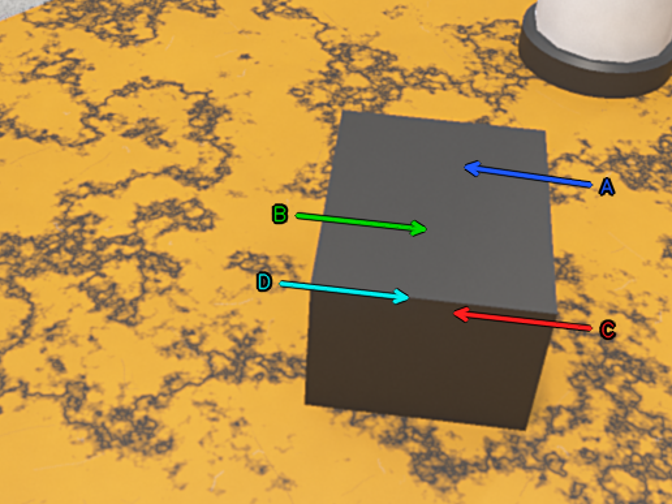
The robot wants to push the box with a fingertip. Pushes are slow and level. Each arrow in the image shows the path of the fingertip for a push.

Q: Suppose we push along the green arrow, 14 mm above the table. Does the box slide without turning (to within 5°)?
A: No.
